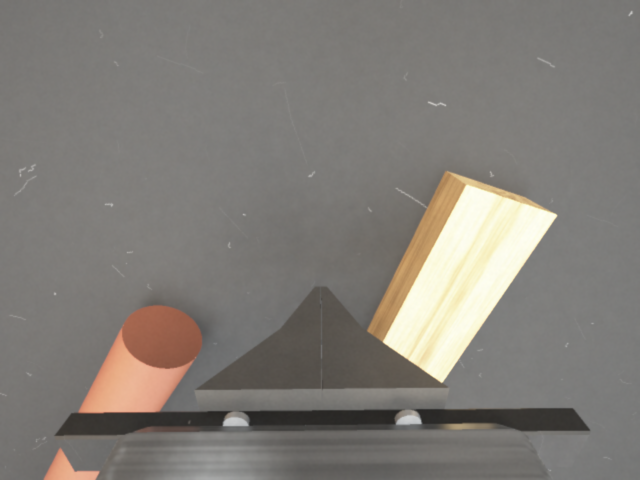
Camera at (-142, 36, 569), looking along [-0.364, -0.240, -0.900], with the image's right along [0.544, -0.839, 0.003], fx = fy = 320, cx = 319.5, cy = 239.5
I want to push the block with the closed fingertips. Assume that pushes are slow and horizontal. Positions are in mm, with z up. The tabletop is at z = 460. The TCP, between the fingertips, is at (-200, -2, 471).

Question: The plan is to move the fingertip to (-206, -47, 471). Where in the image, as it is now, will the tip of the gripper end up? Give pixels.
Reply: (403, 352)

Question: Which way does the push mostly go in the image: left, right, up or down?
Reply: right

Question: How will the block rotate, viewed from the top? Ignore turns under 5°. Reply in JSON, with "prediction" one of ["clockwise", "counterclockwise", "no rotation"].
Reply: {"prediction": "counterclockwise"}

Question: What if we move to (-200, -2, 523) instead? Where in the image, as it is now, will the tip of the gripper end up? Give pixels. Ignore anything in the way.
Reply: (322, 428)

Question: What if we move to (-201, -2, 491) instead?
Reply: (318, 335)

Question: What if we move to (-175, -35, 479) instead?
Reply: (439, 299)

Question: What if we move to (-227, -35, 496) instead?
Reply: (358, 429)

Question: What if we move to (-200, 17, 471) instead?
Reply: (275, 269)

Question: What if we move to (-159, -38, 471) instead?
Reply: (469, 257)
